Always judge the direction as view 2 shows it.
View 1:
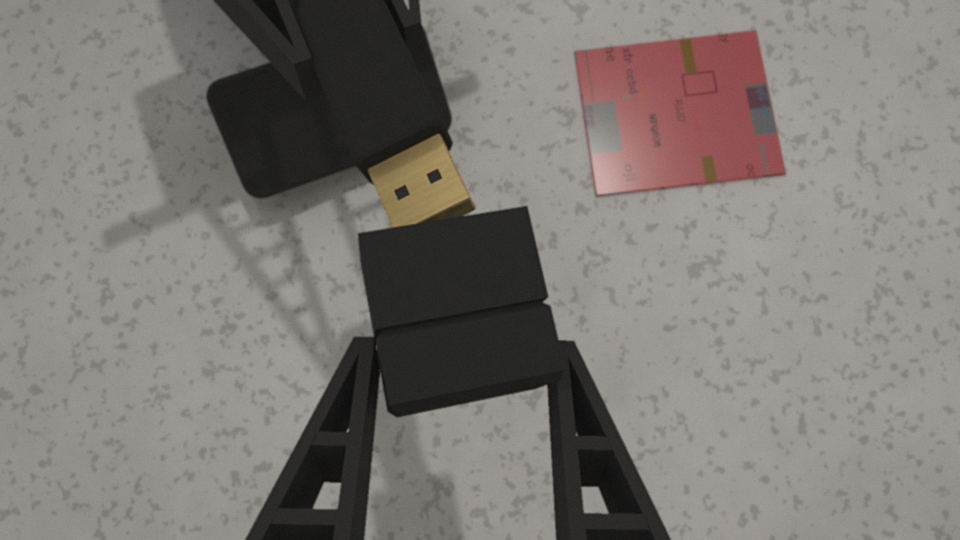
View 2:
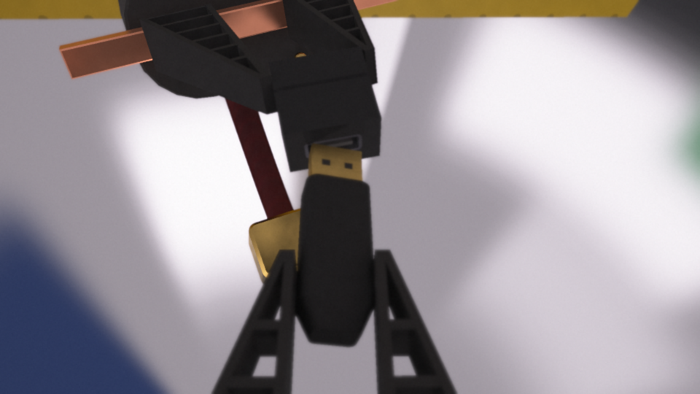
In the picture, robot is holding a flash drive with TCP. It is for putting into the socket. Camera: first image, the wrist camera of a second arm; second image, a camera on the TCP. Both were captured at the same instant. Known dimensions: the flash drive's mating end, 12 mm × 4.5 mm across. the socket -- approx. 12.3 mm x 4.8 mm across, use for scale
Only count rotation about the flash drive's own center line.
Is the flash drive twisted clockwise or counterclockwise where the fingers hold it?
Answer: Clockwise

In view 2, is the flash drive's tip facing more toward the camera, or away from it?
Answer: Away

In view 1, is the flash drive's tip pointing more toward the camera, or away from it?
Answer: Toward

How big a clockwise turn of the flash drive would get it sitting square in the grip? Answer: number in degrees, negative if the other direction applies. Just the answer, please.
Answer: -13
